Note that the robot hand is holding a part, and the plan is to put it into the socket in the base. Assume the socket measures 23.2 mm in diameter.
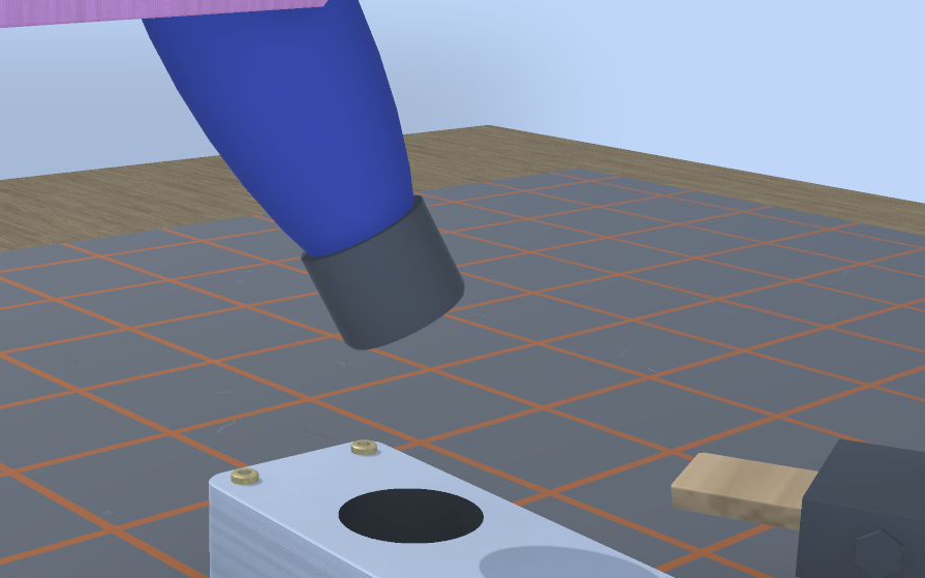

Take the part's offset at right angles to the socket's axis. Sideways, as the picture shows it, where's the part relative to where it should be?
Too far left
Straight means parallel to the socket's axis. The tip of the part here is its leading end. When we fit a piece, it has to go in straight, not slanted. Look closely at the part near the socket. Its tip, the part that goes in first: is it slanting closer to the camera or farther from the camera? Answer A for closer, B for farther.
B
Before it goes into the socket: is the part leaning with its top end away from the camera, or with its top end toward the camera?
toward
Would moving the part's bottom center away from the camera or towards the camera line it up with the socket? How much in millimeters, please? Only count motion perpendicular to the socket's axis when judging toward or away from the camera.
3 mm away
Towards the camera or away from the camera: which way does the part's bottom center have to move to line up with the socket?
Away
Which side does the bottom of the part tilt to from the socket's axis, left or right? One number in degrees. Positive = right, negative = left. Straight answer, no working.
27
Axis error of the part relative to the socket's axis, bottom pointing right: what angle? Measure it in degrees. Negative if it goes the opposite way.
27
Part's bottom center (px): (407, 317)
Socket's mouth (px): (411, 514)
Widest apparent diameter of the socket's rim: 145 px
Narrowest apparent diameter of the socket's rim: 55 px
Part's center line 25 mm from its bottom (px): (332, 171)
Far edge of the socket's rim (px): (411, 488)
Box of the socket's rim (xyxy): [338, 488, 483, 543]
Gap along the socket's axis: 33 mm
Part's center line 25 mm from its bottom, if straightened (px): (410, 153)
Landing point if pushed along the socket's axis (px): (402, 521)
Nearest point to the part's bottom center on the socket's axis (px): (415, 312)
